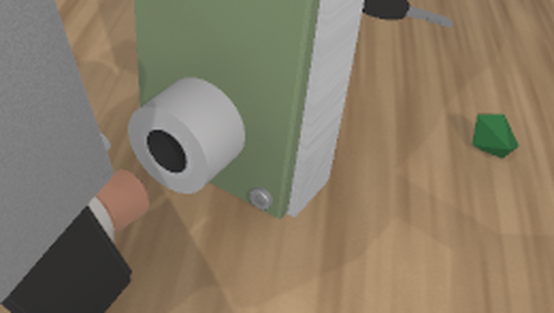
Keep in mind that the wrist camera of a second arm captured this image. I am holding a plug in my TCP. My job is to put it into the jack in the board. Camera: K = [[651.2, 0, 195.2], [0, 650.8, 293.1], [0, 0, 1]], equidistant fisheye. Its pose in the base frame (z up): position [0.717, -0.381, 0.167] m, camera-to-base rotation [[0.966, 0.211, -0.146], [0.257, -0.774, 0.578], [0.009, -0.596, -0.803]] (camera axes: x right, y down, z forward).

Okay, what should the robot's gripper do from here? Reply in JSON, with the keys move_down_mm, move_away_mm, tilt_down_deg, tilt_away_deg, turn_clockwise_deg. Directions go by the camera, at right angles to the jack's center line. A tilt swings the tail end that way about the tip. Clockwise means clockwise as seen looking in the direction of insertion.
{"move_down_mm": -2.1, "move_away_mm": -2.3, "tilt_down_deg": 7, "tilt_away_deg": 3, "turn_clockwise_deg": 0}
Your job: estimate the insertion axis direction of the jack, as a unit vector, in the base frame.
[0.38, 0.93, 0.00]
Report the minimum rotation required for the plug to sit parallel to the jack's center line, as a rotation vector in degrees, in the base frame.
[6, -2, 4]
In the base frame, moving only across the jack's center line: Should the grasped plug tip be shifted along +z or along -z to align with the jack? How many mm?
+z, 3.1 mm
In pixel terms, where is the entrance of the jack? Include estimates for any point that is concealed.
(166, 151)
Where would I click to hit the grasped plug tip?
(135, 189)
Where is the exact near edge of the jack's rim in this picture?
(178, 141)
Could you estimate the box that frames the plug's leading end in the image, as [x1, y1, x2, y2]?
[123, 173, 148, 204]
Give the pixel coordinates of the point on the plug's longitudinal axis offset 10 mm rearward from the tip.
(103, 209)
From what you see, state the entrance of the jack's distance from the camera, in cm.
15.4 cm
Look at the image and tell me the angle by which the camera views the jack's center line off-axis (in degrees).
55 deg
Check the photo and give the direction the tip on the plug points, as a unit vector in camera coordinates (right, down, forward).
[0.65, -0.54, 0.54]
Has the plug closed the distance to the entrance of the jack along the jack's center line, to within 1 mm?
no
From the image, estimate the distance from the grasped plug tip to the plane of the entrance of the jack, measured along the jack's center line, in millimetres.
11.7 mm
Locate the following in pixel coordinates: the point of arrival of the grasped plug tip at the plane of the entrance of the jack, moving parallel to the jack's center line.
(167, 161)
